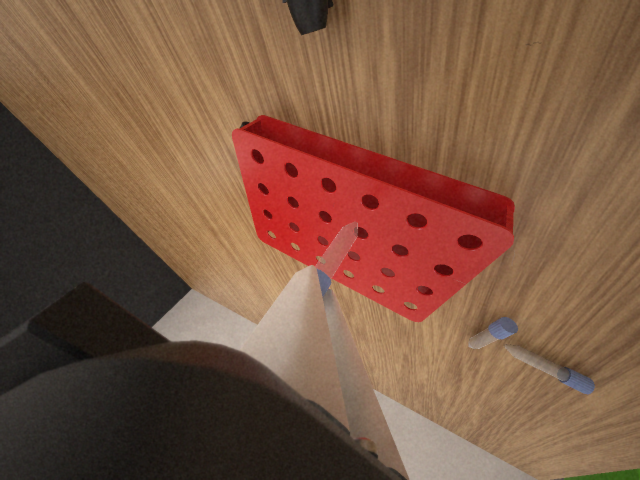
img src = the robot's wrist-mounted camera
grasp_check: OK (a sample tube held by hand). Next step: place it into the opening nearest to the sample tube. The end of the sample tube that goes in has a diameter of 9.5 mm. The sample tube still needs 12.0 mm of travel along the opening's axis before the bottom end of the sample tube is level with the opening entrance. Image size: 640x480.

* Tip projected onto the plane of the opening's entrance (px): (364, 210)
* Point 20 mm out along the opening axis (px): (354, 225)

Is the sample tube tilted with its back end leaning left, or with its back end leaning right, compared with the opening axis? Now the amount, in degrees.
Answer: 0 degrees

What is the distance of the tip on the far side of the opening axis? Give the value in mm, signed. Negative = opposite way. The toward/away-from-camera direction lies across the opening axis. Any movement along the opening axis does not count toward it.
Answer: 7.0

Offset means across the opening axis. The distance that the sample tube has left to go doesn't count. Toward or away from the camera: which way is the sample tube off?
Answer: Away from the camera
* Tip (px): (355, 223)
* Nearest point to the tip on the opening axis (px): (361, 215)

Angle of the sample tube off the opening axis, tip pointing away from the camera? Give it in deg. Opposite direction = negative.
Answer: 0
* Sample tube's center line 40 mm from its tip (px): (320, 277)
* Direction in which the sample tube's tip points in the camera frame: [0.50, -0.66, 0.56]
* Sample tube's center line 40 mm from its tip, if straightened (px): (320, 277)
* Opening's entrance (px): (369, 202)
